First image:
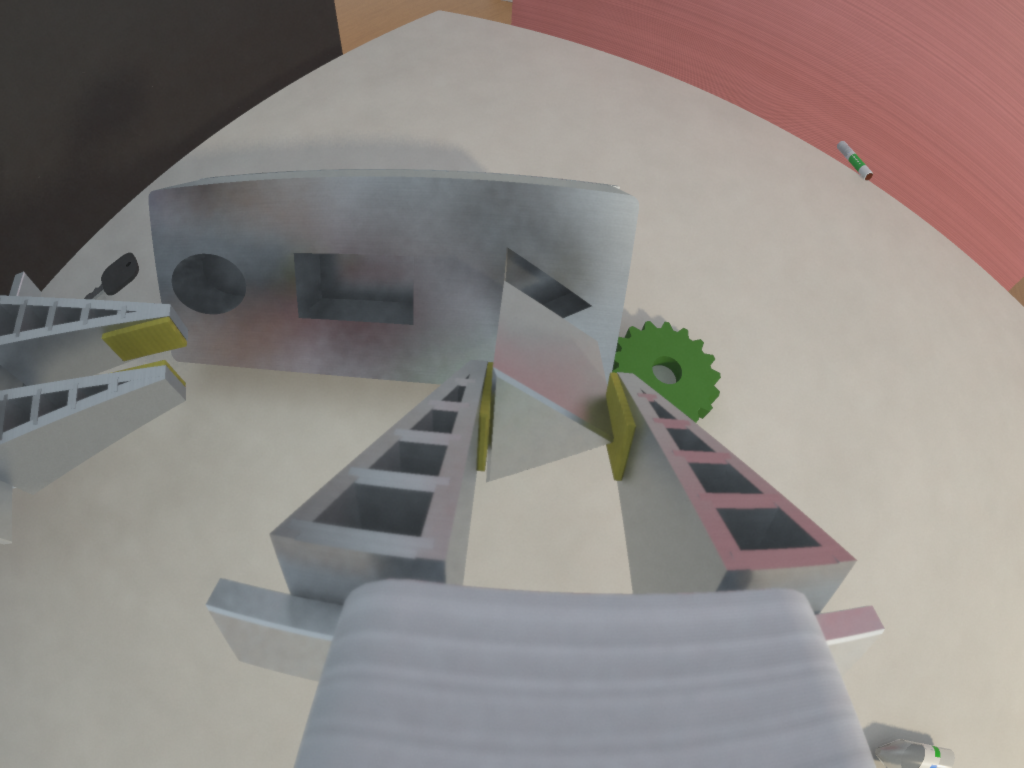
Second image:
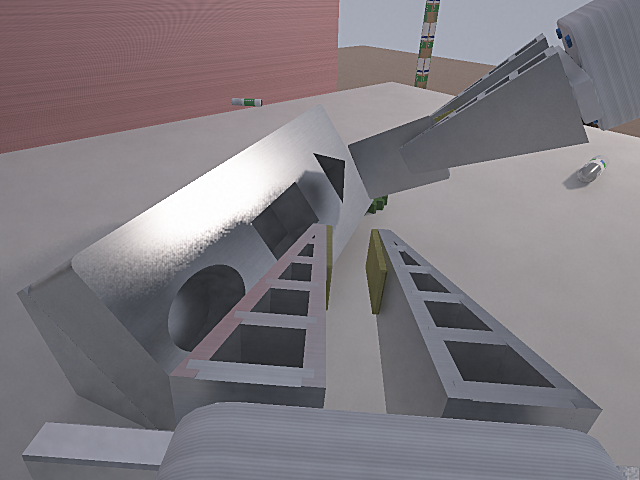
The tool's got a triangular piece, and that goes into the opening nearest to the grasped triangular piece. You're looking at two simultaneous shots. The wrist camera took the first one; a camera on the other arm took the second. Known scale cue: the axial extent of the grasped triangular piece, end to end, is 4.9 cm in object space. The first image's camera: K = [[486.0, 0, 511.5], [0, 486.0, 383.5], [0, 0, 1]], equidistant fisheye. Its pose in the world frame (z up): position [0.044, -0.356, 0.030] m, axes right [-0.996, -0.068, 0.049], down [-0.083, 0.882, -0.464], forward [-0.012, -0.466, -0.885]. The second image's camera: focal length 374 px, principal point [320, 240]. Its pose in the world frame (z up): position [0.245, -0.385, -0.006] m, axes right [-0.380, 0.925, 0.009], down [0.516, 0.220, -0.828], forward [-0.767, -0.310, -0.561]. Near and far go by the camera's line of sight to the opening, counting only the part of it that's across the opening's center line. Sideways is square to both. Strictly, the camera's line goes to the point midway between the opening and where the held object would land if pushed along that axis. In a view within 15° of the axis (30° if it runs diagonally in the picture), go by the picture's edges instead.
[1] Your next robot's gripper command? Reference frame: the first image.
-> Swing the triangular piece's tail end 7 degrees closer to the camera, pivoting on its leading end. Shift the triangular piece 4.9 mm closer to the camera. Then guide it straight in.

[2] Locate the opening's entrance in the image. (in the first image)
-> [533, 300]

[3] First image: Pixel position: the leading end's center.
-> [533, 334]

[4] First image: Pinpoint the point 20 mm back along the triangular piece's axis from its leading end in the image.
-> [533, 368]

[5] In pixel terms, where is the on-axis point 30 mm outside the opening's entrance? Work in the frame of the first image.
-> [534, 332]

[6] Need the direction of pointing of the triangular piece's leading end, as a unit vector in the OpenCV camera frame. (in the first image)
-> [0.04, -0.57, 0.82]

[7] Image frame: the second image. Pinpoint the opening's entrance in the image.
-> [334, 172]

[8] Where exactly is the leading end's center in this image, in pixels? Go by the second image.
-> [363, 167]

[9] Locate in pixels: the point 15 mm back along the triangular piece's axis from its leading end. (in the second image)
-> [385, 159]

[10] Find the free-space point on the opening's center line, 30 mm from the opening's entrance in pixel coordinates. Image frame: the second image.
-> [374, 152]

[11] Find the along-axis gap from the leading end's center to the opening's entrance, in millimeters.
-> 19.0

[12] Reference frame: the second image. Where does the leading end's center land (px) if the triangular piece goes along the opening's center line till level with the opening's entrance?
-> [338, 178]

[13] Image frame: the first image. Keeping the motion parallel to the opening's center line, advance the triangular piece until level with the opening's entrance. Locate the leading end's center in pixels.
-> [532, 313]

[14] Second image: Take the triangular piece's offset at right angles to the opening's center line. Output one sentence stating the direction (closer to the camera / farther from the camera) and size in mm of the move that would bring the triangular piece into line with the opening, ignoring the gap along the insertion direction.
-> Move it 1.3 mm closer to the camera.

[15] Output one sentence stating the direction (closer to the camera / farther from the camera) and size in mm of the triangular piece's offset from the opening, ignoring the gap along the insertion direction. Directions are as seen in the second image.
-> The triangular piece is 1.3 mm farther from the camera.
